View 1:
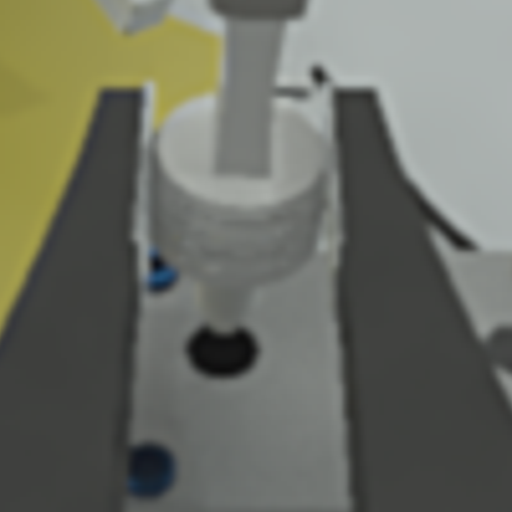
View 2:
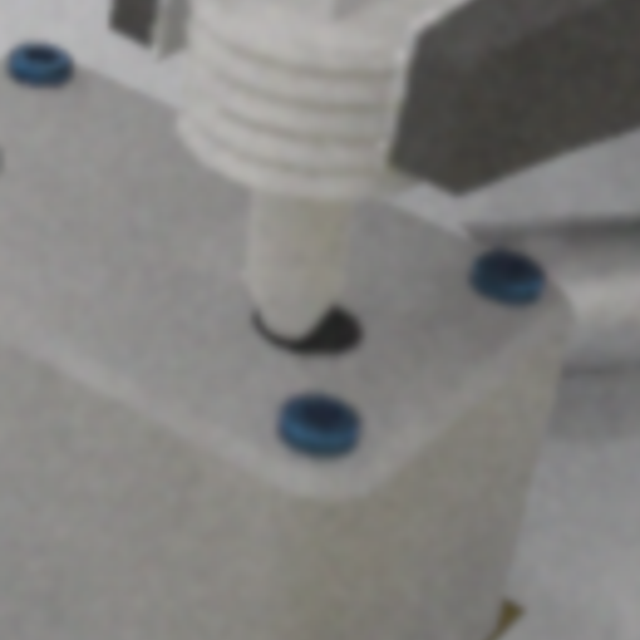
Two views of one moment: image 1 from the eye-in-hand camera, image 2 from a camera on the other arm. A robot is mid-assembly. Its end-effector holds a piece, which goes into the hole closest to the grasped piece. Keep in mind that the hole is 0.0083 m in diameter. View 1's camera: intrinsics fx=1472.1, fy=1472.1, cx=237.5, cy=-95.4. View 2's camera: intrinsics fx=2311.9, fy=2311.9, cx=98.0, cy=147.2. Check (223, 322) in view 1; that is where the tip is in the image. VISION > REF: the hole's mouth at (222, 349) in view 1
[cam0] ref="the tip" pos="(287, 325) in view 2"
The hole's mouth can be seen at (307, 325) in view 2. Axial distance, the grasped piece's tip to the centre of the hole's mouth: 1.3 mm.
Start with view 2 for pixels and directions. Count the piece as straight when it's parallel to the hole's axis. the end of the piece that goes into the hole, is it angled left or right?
right
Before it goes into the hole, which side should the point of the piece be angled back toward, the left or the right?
It should be angled back toward the left.
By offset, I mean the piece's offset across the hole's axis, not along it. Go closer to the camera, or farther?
Farther.
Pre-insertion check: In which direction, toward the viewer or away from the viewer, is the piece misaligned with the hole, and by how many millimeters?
Toward the viewer, 2.5 mm
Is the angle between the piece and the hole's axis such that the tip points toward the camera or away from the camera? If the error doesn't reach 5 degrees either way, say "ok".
ok
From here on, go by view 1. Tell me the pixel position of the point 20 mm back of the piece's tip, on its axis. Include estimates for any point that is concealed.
(236, 195)
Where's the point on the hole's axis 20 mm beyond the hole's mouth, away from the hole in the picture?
(226, 222)
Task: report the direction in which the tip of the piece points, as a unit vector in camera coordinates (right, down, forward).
[-0.07, 0.84, 0.54]
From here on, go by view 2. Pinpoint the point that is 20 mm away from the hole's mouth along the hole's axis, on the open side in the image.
(350, 92)
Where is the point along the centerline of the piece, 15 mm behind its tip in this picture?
(310, 146)
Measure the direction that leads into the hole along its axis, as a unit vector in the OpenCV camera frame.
[-0.11, 0.87, 0.49]
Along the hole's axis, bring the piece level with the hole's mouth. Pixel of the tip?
(285, 339)
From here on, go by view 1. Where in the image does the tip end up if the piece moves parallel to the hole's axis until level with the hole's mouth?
(223, 329)
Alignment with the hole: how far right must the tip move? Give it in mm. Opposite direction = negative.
-0.1
